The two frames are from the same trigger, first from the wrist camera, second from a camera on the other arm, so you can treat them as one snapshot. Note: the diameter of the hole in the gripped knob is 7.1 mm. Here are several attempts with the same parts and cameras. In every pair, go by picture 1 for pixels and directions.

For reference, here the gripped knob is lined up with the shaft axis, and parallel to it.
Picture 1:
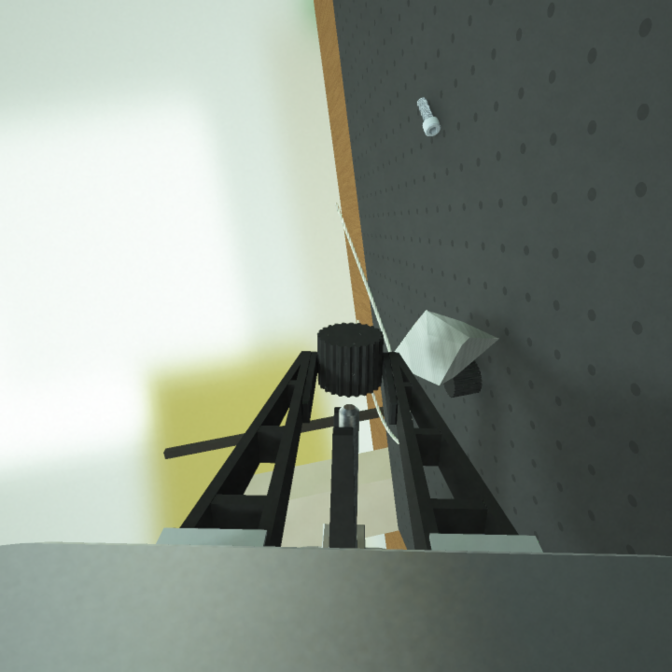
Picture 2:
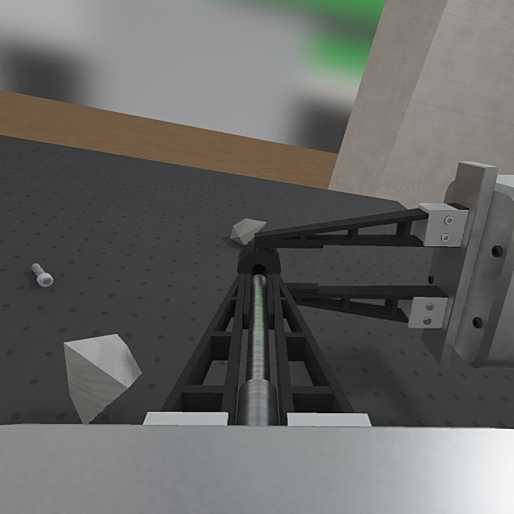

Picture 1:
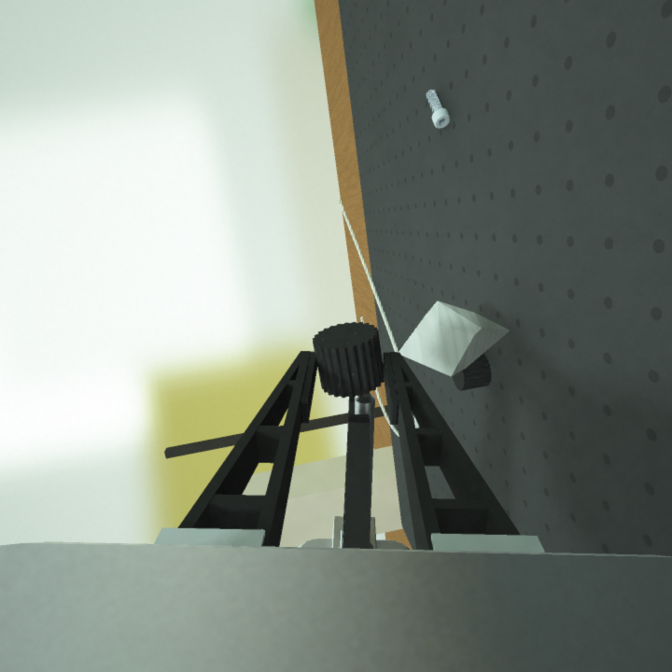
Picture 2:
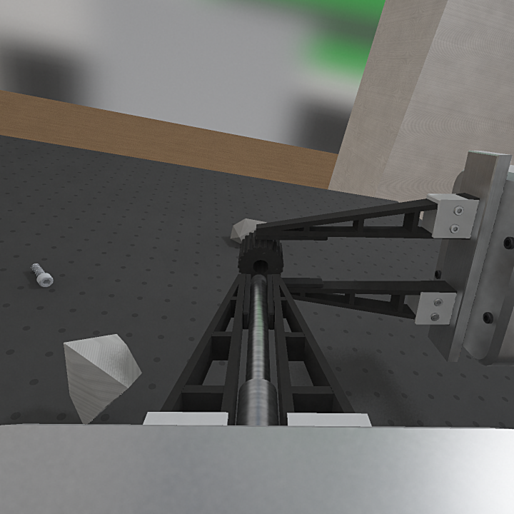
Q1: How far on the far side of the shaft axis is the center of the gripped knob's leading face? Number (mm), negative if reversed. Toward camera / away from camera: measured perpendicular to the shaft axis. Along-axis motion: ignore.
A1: -0.8
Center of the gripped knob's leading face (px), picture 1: (352, 381)
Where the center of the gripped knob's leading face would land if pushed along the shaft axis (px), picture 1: (352, 395)

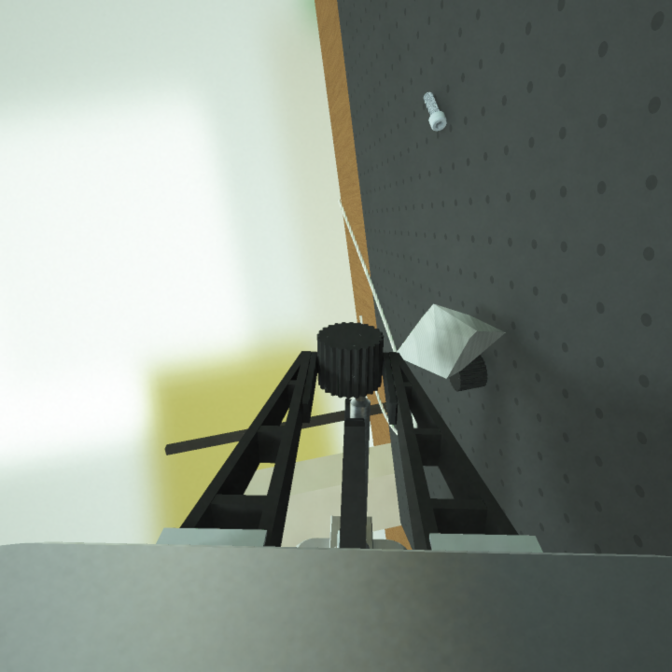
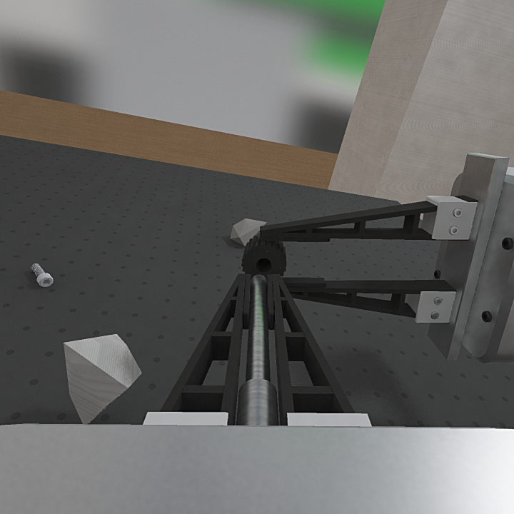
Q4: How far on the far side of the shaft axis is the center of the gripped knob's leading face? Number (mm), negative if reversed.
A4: -2.3
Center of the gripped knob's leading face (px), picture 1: (349, 381)
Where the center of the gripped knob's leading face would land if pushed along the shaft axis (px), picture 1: (349, 401)

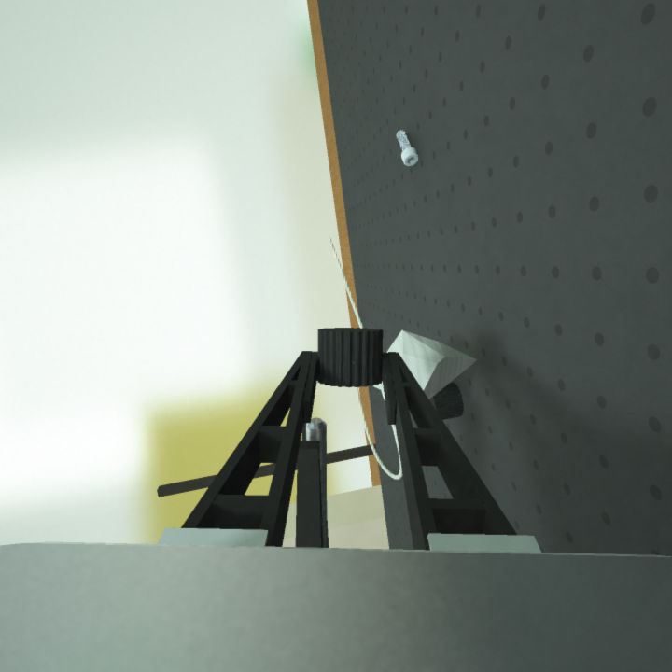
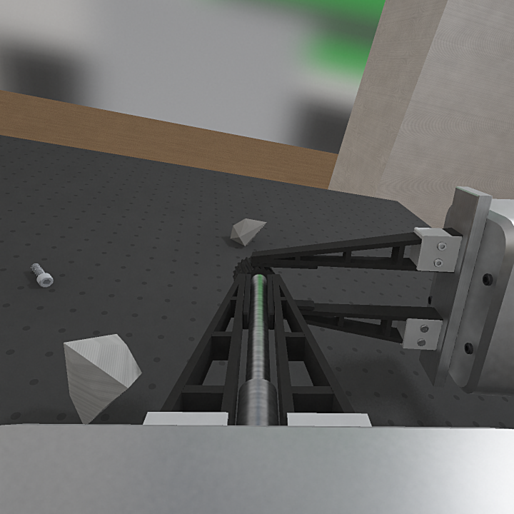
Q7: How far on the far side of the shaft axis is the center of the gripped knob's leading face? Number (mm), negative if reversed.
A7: -0.5
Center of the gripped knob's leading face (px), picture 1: (349, 381)
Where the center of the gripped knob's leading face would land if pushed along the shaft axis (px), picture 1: (349, 421)

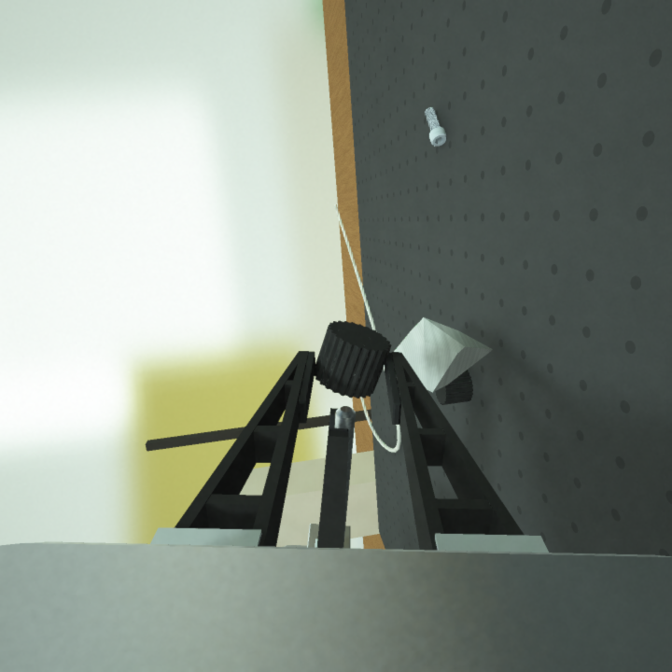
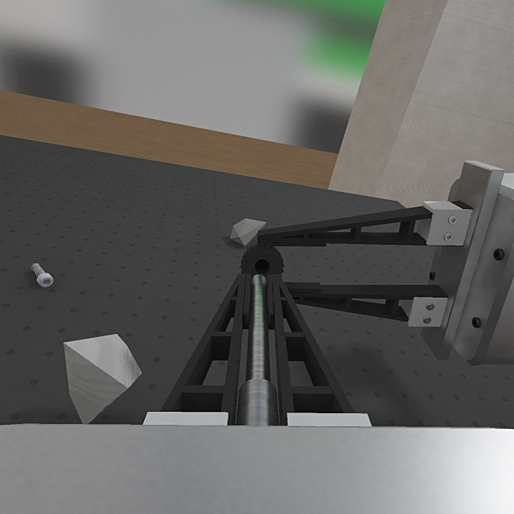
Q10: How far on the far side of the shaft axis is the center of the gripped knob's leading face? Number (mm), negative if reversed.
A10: -1.6
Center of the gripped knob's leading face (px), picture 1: (343, 380)
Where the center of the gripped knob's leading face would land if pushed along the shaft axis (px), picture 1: (341, 411)
